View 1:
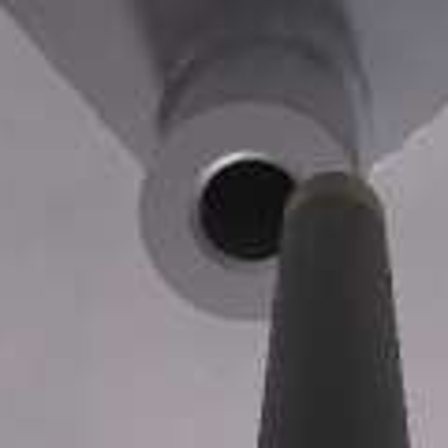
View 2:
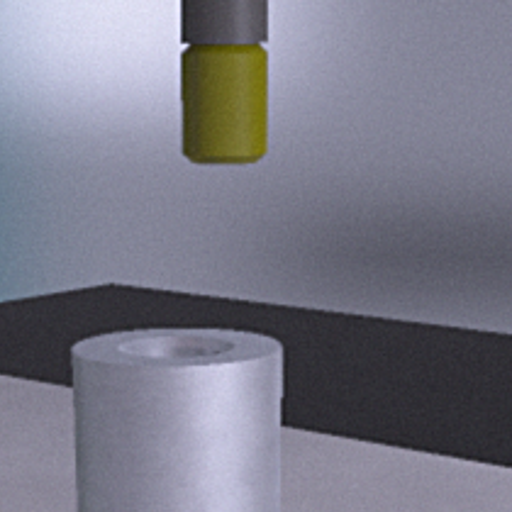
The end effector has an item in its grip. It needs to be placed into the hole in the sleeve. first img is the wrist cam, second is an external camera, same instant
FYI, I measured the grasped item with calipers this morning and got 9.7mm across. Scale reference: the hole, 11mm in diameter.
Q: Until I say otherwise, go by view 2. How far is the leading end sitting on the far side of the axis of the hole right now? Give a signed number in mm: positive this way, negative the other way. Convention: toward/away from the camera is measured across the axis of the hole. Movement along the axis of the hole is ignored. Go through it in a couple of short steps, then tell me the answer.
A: View 2: leading end at [224, 161], hole at [176, 346]
View 1: leading end at [333, 219], hole at [250, 212]
Let g be the gap along the axis, d the offset away from view 2's camera, and s the offset to the right in view 2
s ≈ 5.6 mm
In view 2 it looks 20.6 mm out along the axis: 0.98 g + 0.18 d = 20.6
In view 1 it looks -0.8 mm out along the axis: 0.21 g - 0.92 d + 0.34 s = -0.8
Solving: g = 19.7 mm, d = 7.4 mm
Final answer: 7.4
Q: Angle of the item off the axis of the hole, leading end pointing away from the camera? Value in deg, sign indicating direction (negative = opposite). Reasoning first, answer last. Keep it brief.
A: If it were straight, the item would be seen about 85° from end-on
It's seen about 85° from end-on
Its rear end leans 85 - 85 = 0°
Final answer: 0
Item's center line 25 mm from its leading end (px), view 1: [333, 283]
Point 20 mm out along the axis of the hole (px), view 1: [242, 257]
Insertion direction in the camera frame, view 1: [0.00, -0.15, 0.99]
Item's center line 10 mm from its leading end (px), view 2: [224, 70]
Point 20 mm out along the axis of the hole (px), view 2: [174, 165]
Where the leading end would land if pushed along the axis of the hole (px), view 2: [225, 334]
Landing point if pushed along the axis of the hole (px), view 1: [333, 179]
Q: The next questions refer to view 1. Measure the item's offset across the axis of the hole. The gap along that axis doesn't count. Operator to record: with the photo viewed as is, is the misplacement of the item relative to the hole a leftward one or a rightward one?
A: Rightward
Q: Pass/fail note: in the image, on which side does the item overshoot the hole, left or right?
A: Right
